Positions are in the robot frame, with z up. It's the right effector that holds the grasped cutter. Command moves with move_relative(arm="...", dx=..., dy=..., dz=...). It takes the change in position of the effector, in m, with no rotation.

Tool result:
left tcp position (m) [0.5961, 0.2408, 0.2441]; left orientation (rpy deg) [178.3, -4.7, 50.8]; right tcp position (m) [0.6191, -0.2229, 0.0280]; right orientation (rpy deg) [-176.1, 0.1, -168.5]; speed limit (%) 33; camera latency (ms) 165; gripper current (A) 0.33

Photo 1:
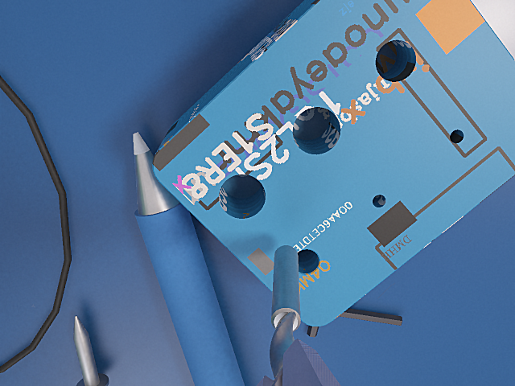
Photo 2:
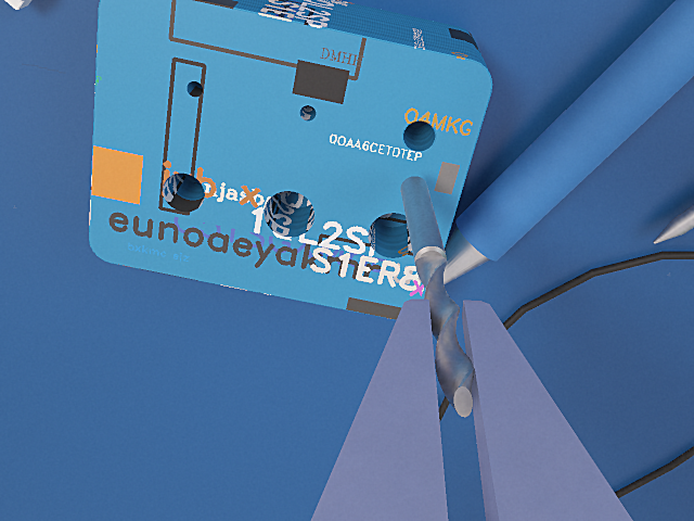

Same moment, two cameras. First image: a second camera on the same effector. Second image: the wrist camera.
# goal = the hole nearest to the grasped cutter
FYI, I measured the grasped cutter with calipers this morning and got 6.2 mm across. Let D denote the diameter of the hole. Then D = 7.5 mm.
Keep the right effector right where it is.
move_relative(arm="right", dx=0.0000, dy=0.0000, dz=0.0000)
